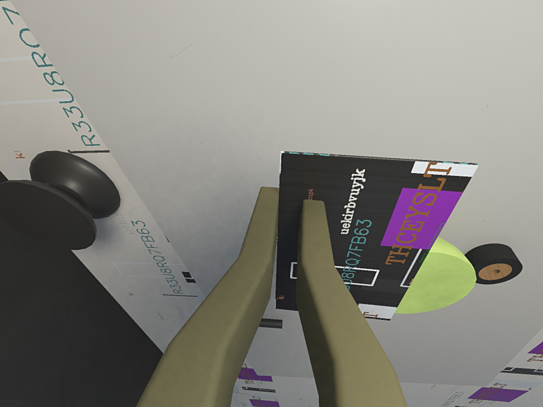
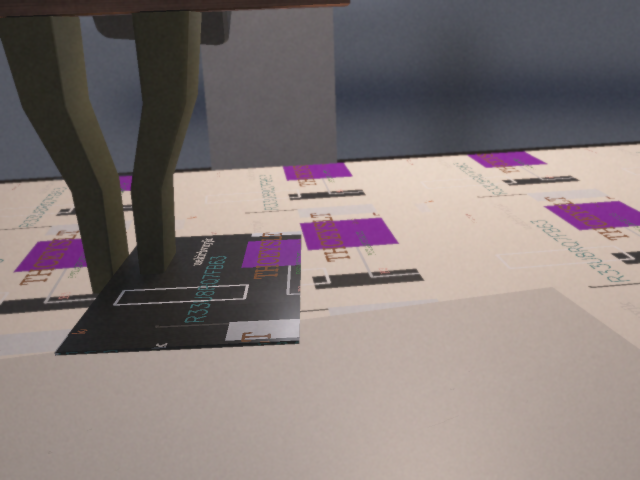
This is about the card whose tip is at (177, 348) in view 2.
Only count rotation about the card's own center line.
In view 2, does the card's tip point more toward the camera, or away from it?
Toward
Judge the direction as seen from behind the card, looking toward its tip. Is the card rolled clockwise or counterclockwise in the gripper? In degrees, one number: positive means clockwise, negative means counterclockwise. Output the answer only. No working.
0
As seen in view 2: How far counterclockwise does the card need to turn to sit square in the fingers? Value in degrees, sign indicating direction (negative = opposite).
0
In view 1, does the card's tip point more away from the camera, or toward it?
Away
